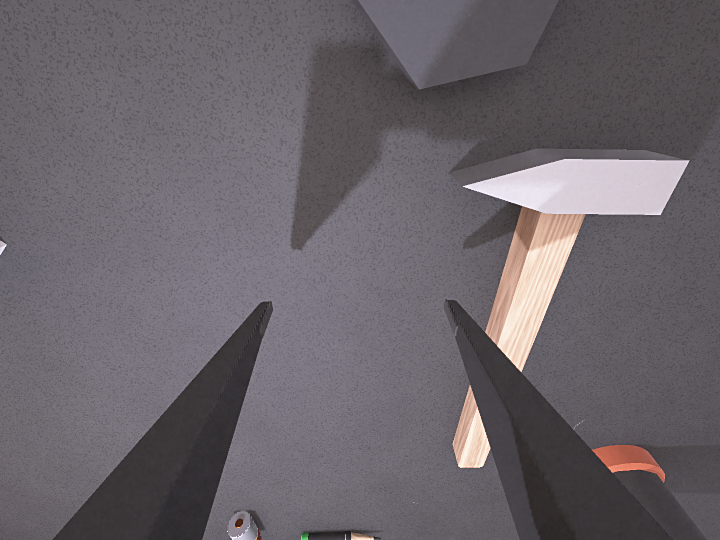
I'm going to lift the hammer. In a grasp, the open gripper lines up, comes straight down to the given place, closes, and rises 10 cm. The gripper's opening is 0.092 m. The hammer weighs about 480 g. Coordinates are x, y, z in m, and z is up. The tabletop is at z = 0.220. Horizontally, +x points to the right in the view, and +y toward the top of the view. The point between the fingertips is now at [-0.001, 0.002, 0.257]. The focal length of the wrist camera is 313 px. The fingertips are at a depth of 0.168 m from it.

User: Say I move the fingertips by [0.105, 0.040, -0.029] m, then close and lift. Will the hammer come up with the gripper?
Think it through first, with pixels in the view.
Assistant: Open fingertips: [465, 213] and [631, 211]
Their height above the table: 0.007 m
Way in: clear.
The fingers overlap it by 0.012 m from their tips.
Width at the pads: 0.022 m
Once gripped, the pads press on it head-on.
Weight: about 480 g
Center of mass: [559, 215], 0.002 m horizontally from the middle of where it's gripped
The pads can hold that.
Answer: Yes.

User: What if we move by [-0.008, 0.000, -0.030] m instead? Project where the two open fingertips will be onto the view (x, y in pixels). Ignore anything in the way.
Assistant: [271, 275] and [420, 274]

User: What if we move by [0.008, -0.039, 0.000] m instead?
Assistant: [294, 357] and [447, 355]

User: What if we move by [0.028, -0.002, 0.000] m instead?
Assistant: [325, 307] and [495, 305]

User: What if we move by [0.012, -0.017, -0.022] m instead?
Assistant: [303, 305] and [450, 304]

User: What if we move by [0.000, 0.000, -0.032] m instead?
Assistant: [284, 273] and [431, 272]

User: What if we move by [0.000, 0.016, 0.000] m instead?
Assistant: [268, 280] and [448, 279]

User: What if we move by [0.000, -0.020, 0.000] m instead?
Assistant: [277, 332] and [439, 331]

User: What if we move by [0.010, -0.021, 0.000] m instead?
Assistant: [295, 335] and [457, 333]
